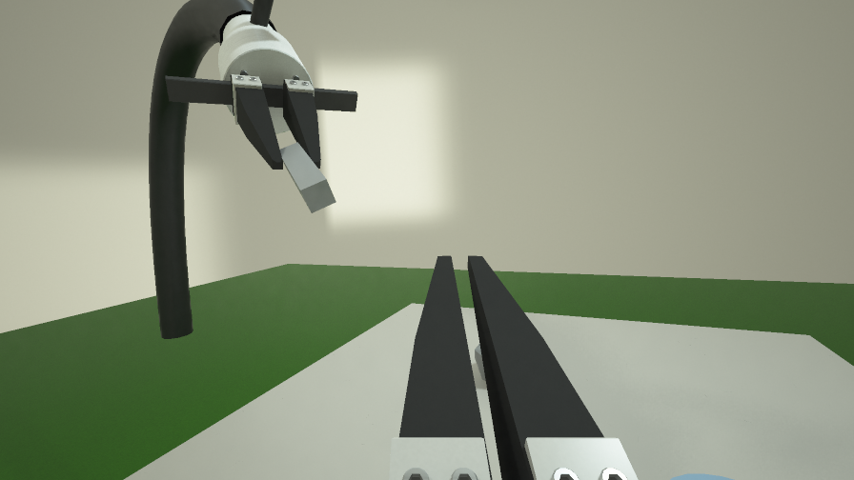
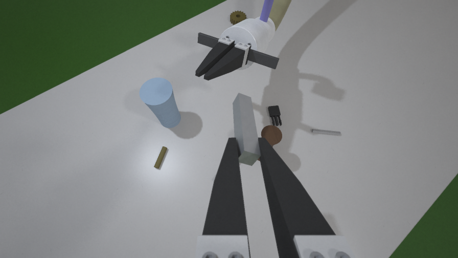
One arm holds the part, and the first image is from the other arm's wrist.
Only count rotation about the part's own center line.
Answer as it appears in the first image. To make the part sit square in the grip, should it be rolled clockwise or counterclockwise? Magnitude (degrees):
clockwise, 24 degrees
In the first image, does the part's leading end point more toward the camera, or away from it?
toward
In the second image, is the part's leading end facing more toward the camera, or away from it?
away
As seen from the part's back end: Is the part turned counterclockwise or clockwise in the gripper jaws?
clockwise
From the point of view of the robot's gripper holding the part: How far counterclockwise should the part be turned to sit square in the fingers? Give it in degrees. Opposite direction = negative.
24
